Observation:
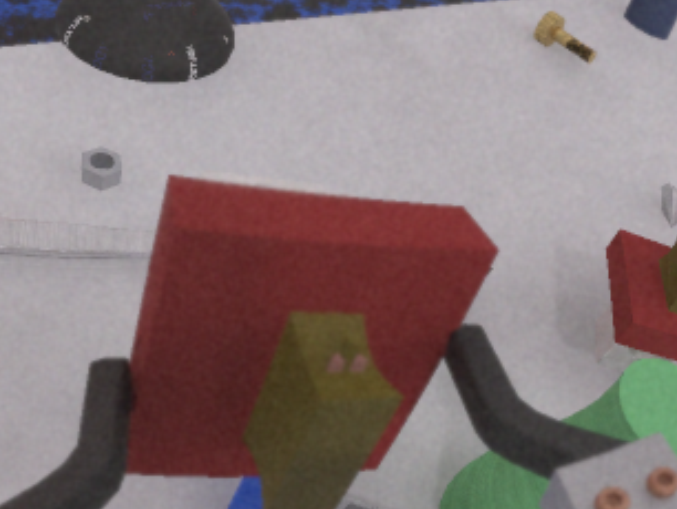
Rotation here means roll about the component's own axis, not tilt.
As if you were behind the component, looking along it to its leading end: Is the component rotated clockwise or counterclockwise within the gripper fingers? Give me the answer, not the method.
clockwise
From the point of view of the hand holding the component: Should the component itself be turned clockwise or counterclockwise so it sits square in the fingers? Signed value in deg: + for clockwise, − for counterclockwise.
-17
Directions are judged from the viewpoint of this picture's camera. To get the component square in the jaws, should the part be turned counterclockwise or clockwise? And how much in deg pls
17° counterclockwise
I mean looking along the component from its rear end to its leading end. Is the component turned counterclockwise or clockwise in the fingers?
clockwise
